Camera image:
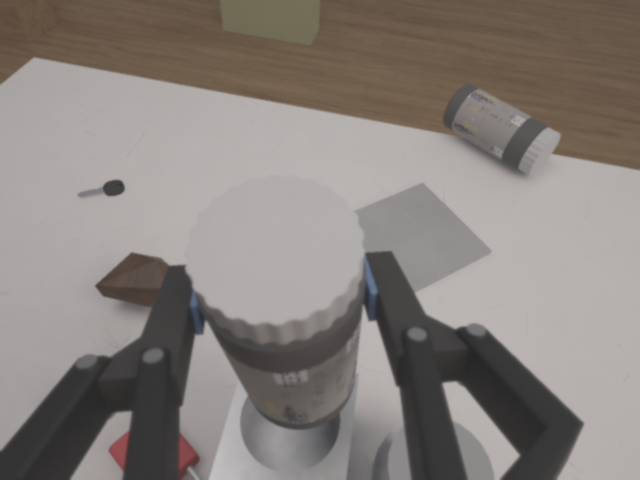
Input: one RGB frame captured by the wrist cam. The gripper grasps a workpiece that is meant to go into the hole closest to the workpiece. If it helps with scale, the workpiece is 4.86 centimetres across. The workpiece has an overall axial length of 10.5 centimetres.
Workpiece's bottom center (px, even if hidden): [300, 373]
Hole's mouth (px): [290, 418]
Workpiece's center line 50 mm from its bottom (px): [291, 328]
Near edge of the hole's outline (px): [288, 472]
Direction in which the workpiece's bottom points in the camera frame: [0.03, 0.56, 0.83]
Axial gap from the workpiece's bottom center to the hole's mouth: 46.4 mm
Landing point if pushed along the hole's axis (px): [298, 409]
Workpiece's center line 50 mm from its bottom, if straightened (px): [303, 317]
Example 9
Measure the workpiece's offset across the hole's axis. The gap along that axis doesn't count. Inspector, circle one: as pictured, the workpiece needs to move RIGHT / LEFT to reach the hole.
Left
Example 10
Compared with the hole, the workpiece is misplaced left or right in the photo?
Right
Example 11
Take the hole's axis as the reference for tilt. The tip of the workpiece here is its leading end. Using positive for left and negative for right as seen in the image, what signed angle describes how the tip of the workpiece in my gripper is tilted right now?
-5°
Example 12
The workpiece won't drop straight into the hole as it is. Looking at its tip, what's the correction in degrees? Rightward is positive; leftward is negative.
-5°
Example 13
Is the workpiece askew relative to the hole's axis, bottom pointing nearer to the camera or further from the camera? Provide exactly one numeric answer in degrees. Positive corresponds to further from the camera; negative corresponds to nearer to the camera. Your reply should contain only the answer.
5
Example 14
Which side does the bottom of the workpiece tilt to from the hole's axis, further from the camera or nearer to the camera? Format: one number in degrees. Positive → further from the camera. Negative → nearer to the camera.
5
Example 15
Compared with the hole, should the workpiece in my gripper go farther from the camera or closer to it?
It should go closer to the camera.
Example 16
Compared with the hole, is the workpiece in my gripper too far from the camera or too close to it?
It's too far from the camera.
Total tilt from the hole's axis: 7 deg
